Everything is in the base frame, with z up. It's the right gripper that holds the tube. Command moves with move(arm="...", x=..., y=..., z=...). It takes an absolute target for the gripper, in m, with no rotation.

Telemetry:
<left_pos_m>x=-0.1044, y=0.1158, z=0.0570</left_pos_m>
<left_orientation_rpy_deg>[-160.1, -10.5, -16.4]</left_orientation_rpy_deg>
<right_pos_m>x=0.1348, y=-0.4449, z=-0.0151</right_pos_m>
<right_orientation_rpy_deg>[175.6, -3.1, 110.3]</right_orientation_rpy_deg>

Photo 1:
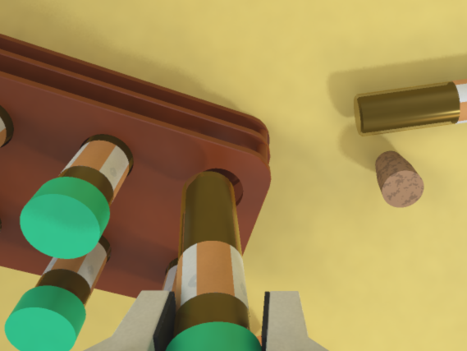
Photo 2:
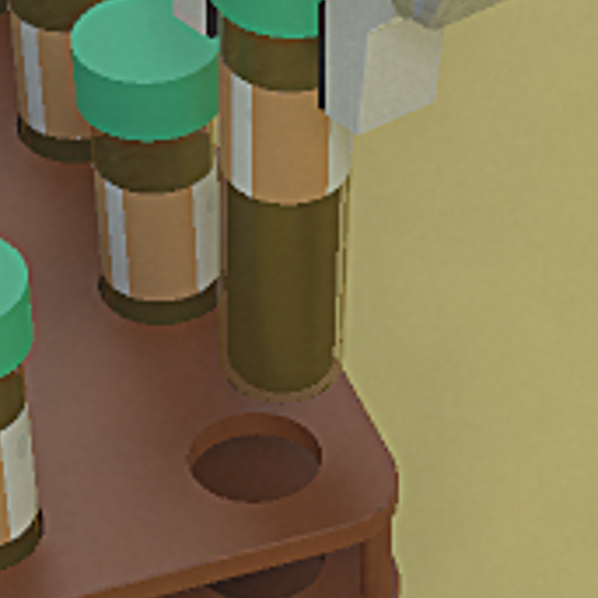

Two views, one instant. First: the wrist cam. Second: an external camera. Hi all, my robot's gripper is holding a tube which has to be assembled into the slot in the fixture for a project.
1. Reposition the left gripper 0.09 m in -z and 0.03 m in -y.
move(arm="left", x=-0.1044, y=0.0858, z=-0.0330)
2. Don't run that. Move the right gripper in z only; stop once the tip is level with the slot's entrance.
move(arm="right", x=0.1348, y=-0.4449, z=-0.0293)
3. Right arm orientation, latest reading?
[175.6, -3.1, 110.3]
